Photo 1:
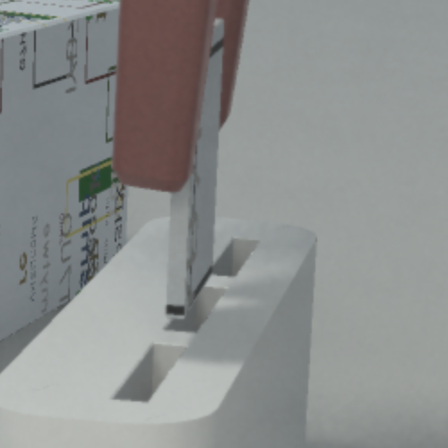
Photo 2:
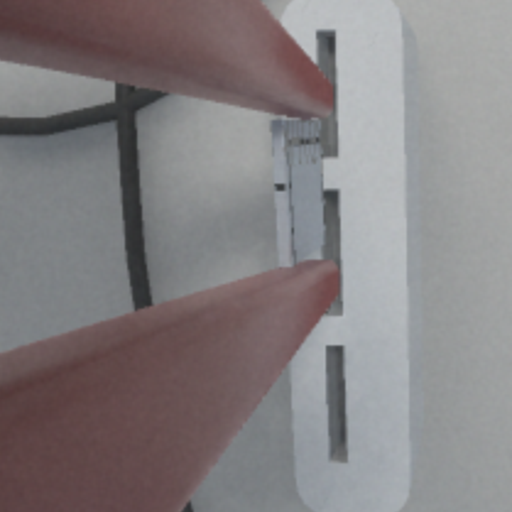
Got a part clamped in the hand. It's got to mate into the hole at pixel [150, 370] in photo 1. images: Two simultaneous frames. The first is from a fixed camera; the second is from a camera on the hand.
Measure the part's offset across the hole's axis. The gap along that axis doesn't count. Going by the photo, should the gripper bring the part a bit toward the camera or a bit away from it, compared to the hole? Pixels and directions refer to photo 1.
A bit toward the camera, 16.8 mm.

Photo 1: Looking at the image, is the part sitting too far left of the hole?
No
